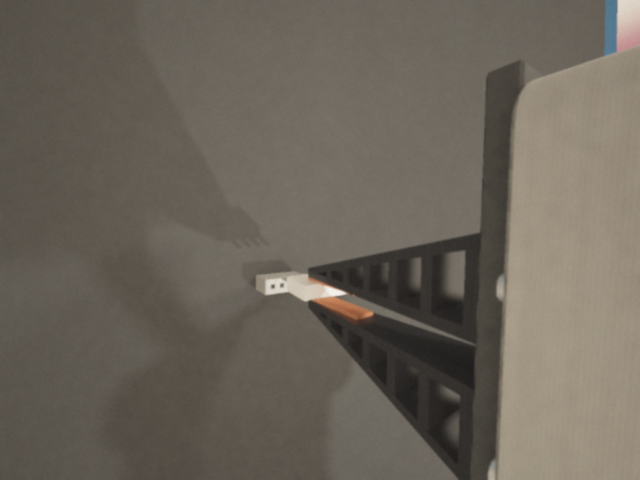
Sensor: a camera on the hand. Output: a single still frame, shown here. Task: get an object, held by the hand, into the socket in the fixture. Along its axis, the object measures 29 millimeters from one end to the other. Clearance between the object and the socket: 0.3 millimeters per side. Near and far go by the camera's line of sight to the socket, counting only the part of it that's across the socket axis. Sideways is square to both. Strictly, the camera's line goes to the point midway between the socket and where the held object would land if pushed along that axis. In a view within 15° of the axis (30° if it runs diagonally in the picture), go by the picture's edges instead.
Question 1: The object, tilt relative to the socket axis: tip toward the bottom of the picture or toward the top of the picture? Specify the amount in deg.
2 degrees up
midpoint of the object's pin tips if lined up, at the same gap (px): (295, 288)
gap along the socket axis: 1.0 cm
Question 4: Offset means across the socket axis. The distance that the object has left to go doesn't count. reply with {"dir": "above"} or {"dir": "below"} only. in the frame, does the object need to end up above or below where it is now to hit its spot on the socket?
{"dir": "below"}
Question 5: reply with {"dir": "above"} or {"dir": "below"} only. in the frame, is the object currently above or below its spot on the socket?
{"dir": "above"}
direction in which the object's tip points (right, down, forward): [-0.50, -0.09, 0.86]
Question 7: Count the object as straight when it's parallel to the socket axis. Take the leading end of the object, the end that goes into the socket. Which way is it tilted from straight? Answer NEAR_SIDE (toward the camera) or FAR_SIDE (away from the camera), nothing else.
FAR_SIDE
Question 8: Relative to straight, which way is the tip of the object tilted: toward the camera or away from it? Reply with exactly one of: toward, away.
away
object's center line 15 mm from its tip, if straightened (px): (313, 281)
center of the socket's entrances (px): (286, 284)
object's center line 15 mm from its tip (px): (311, 282)
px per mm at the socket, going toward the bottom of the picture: 2.0
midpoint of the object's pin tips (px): (297, 275)
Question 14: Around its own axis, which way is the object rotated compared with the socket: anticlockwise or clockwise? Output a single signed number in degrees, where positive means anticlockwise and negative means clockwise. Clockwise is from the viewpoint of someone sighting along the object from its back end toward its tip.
1
